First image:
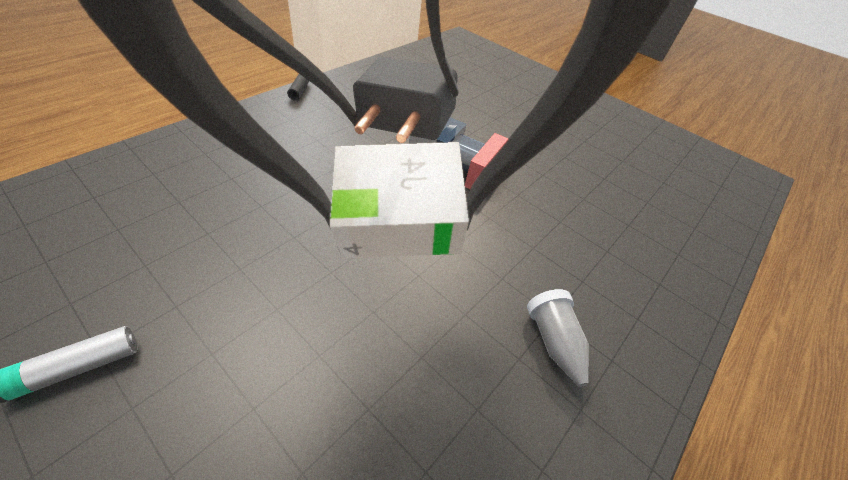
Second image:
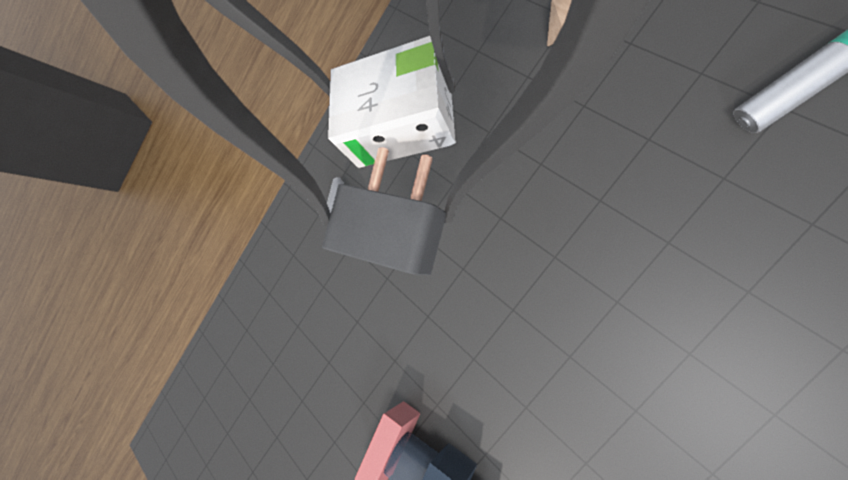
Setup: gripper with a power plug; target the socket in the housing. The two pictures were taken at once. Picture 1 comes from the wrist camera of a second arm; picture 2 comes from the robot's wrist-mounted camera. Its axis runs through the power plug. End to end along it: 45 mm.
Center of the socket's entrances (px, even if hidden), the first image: (384, 152)
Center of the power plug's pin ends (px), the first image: (379, 134)
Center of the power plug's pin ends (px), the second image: (405, 152)
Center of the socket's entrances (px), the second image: (399, 133)
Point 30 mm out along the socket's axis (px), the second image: (401, 200)
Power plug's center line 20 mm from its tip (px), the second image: (392, 201)
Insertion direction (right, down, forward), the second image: [-0.04, -0.94, 0.33]
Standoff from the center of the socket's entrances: 9.5 mm
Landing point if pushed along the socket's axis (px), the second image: (404, 132)
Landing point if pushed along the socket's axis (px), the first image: (379, 152)

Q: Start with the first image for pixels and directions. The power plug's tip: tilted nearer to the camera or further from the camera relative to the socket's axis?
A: Nearer

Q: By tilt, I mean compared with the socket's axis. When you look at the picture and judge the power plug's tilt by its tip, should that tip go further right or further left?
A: The tip should go further right.

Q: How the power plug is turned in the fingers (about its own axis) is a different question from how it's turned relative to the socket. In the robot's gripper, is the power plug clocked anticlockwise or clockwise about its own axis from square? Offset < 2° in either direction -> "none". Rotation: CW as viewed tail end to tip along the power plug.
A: Anticlockwise

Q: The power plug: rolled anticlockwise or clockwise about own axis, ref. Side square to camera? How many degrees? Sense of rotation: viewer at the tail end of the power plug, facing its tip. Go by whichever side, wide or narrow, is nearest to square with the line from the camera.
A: 34.4° clockwise

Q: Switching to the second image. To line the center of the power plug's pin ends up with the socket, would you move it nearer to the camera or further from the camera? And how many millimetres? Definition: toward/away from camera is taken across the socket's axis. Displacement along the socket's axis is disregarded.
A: 0.8 mm further

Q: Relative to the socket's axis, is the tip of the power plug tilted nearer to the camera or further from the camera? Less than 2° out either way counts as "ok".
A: Nearer

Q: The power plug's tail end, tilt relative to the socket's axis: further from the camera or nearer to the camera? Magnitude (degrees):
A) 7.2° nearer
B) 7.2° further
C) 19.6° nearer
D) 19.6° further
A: D
